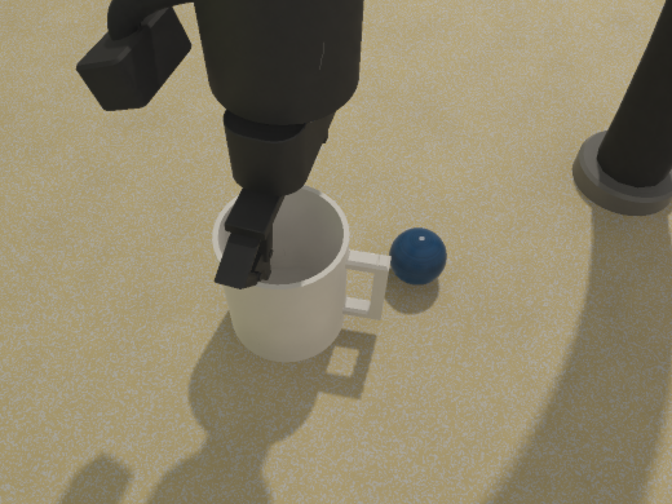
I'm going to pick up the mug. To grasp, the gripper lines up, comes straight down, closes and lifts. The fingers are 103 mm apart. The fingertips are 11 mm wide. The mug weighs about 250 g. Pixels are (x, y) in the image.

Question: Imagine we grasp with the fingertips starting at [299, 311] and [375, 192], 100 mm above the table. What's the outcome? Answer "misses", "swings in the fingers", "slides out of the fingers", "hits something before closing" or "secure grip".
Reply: misses
